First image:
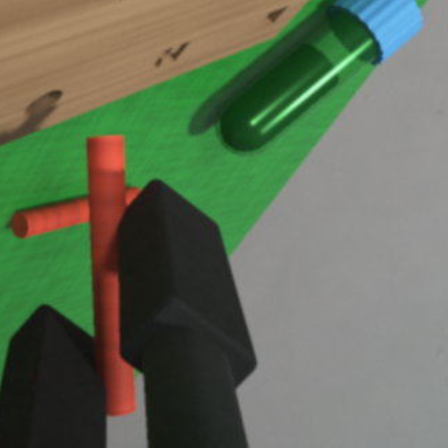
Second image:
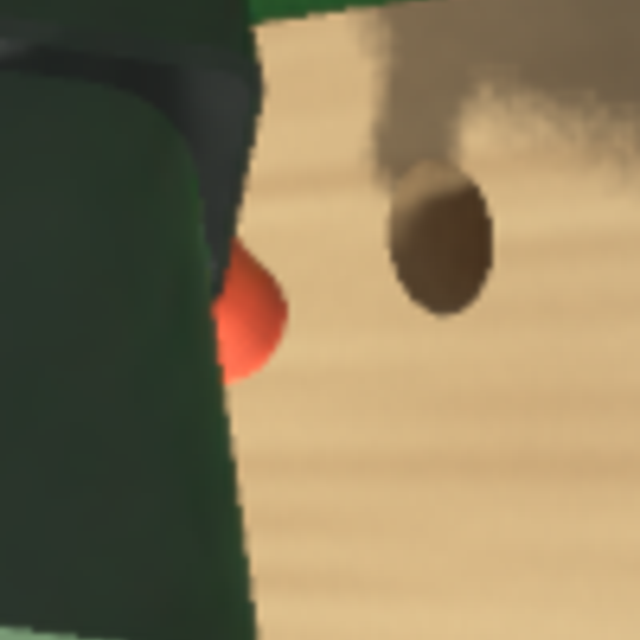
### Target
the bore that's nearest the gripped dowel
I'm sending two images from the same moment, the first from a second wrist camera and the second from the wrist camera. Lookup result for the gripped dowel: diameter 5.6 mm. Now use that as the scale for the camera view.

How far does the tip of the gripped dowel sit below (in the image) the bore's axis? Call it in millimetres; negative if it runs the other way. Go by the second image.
3.7

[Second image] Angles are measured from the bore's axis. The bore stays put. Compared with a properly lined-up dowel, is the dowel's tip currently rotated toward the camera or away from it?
The tip is rotated 18° away from the camera.

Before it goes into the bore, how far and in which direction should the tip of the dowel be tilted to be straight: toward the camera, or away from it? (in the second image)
18° toward the camera

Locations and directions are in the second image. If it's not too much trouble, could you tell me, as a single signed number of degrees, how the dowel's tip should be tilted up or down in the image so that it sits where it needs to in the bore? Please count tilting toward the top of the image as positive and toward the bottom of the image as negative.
+28°

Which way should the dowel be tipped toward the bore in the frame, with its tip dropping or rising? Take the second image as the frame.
rising

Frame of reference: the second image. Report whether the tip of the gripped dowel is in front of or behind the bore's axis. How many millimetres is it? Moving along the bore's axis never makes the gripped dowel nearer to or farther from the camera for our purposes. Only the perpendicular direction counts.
Behind, 3.8 mm

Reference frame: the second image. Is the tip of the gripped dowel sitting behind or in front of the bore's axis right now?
Behind

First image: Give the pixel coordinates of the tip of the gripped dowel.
[104, 136]

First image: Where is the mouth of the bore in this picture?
[43, 103]

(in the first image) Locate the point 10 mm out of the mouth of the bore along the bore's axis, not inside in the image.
[76, 157]

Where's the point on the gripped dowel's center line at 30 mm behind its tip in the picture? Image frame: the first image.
[113, 343]

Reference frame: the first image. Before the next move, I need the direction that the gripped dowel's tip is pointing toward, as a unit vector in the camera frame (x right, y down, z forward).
[-0.04, -0.99, 0.10]

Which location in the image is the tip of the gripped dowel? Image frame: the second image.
[232, 324]

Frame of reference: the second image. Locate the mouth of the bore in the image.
[439, 237]

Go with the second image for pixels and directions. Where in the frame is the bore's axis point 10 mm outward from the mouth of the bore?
[281, 236]

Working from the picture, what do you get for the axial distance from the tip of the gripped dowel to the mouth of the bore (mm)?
9.8 mm

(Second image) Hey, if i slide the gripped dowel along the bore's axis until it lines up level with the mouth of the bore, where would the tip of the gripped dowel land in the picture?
[387, 320]

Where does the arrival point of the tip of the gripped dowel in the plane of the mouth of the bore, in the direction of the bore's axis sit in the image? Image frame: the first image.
[71, 83]

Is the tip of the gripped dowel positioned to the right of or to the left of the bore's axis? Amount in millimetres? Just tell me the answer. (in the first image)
Right, 5.2 mm
